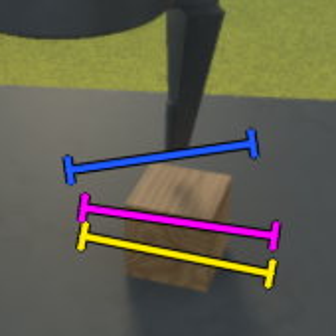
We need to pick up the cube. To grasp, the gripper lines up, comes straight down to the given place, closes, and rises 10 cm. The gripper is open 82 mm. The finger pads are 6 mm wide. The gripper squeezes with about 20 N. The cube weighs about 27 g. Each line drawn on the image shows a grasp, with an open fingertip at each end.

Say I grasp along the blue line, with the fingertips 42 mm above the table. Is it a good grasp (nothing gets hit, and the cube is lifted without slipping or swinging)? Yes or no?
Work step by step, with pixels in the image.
Open fingertips: (69, 170) and (252, 143)
Way in: clear.
Between the pads: nothing. They close 6 mm short of it.
Answer: No
